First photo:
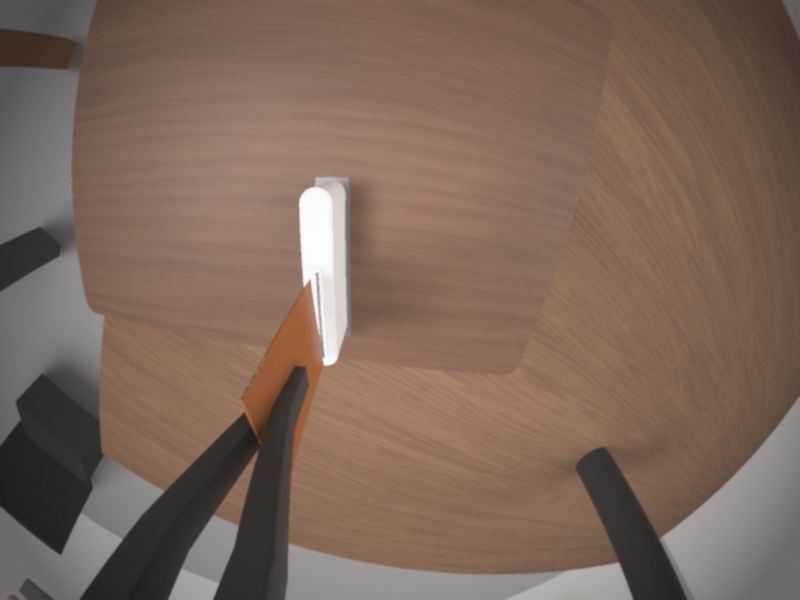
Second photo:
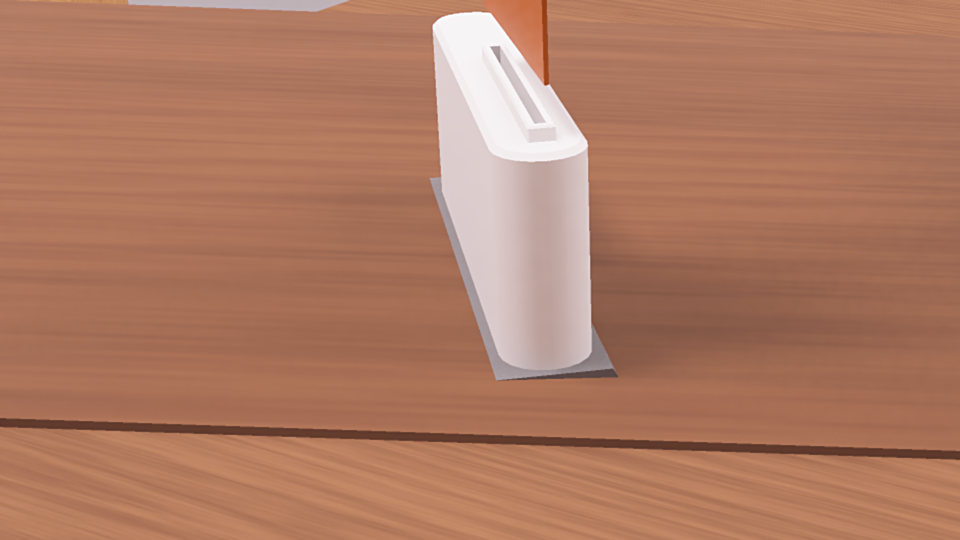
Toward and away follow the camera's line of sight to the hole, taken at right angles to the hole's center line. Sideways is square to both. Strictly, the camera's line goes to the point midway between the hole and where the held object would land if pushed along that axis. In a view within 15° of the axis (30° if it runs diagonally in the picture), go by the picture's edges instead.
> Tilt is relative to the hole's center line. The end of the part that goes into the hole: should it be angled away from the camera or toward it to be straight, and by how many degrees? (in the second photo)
Toward the camera, 2°
